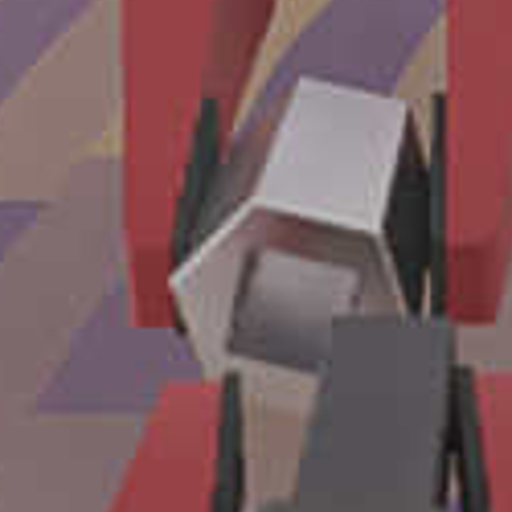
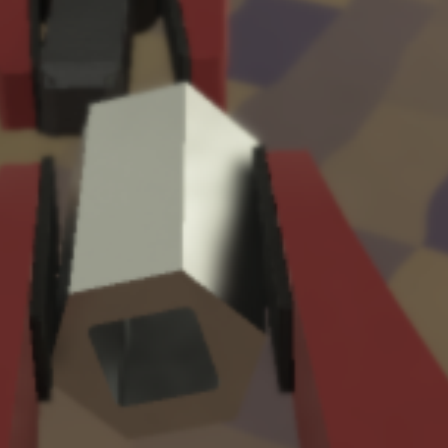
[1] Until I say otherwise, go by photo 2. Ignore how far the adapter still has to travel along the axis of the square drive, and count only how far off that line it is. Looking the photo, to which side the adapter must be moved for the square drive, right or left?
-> Left
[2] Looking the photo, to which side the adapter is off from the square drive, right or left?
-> Right
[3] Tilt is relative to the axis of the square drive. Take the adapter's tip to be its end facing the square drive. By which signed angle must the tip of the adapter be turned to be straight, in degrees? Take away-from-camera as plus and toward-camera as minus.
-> +3°
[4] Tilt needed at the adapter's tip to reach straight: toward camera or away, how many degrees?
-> Away, 3°
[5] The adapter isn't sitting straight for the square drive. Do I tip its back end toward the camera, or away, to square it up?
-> Toward
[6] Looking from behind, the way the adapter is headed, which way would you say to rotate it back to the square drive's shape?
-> Clockwise.
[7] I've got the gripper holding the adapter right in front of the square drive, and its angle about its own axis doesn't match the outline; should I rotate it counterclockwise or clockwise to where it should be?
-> Rotate it 14° clockwise.
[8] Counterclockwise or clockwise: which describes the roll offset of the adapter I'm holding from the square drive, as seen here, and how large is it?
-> Counterclockwise, 14°.
